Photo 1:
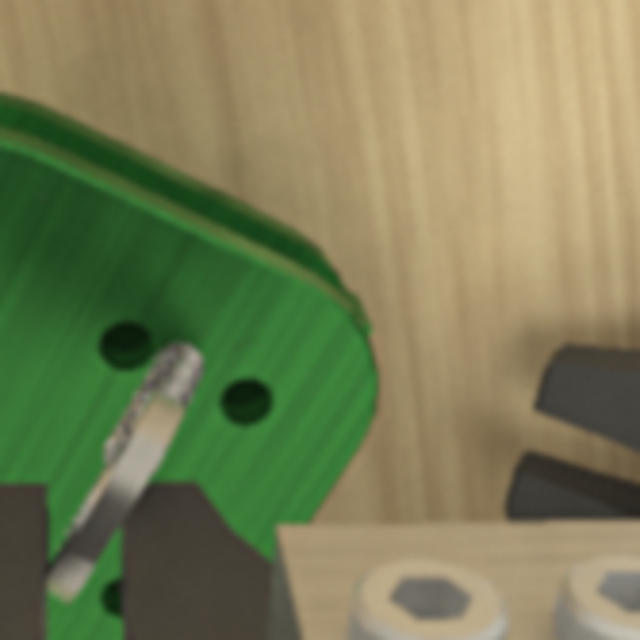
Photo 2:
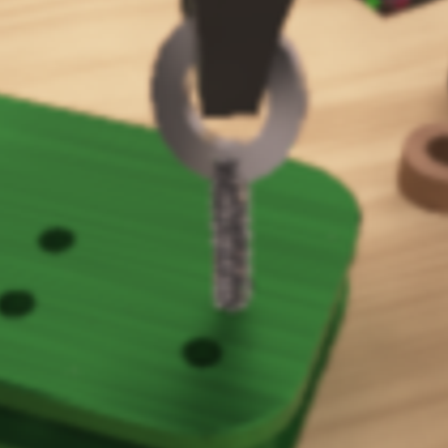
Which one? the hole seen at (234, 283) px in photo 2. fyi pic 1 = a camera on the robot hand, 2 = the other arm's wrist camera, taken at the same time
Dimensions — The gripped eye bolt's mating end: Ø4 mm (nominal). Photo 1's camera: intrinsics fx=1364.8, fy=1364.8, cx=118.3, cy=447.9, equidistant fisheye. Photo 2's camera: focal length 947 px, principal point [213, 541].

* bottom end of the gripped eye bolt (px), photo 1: [180, 364]
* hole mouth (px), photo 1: [126, 346]
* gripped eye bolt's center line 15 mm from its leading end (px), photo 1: [134, 451]
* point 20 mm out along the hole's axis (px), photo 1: [134, 468]
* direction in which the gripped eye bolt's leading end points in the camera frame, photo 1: [0.26, -0.47, 0.85]
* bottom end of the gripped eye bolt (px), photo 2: [231, 302]
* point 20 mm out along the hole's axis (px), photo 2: [241, 125]
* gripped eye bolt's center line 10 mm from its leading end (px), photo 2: [230, 213]
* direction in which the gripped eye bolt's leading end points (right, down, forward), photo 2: [0.03, 0.75, 0.66]
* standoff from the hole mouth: 1.4 mm
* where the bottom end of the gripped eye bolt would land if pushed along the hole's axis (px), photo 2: [231, 311]
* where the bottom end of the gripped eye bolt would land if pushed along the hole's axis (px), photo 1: [179, 357]
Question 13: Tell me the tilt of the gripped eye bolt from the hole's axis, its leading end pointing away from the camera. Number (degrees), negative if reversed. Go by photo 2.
-16
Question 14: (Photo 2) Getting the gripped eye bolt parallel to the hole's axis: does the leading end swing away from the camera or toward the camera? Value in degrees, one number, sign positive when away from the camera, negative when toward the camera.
16
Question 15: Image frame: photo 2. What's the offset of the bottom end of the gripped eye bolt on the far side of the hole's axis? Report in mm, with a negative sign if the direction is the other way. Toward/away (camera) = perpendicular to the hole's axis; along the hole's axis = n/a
-4.5
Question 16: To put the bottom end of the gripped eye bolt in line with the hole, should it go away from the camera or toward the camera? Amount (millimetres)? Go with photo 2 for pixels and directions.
away, 4.5 mm
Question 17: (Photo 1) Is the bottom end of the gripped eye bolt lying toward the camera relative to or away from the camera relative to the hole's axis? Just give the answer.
away
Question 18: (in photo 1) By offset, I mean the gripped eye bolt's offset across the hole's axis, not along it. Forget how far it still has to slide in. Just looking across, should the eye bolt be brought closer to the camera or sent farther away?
closer
